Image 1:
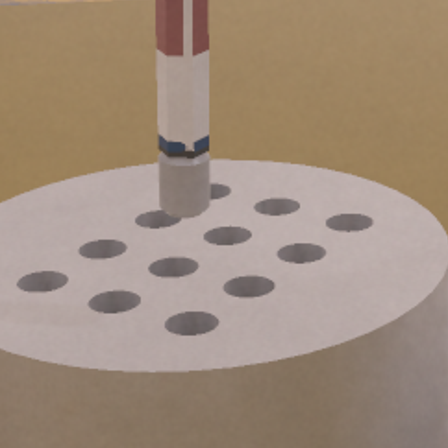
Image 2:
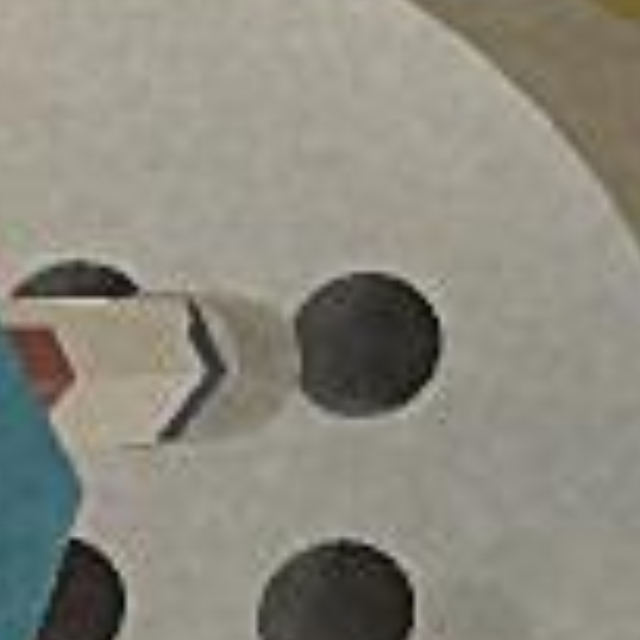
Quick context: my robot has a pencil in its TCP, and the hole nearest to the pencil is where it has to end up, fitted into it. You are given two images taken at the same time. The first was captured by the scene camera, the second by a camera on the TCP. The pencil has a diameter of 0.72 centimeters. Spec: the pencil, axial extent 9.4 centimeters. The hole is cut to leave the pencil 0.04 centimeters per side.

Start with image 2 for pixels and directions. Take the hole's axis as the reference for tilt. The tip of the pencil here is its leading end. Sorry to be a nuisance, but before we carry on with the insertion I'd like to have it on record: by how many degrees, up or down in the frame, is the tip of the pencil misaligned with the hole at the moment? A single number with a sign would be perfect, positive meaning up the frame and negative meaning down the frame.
-3°
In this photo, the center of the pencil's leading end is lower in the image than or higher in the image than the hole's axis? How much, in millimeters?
0 mm
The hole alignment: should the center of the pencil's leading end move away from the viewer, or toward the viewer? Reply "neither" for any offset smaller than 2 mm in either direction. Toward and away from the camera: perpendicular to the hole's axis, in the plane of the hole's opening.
neither
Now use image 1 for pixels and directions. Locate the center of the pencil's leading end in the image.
(184, 210)
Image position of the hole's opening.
(191, 323)
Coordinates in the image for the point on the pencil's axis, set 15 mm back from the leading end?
(183, 112)
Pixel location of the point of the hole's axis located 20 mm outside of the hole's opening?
(183, 196)
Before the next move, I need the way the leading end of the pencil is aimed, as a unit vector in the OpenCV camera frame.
[0.00, 0.92, 0.39]
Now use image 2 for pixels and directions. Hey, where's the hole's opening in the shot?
(364, 345)
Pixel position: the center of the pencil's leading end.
(228, 366)
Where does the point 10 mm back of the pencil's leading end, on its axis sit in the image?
(137, 369)
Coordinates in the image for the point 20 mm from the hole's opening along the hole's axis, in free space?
(210, 370)
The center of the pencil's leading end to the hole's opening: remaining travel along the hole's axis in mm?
18 mm
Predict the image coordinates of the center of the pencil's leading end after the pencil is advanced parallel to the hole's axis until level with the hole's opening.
(363, 344)
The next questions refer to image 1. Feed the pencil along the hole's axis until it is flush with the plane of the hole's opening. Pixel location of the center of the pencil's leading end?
(191, 323)
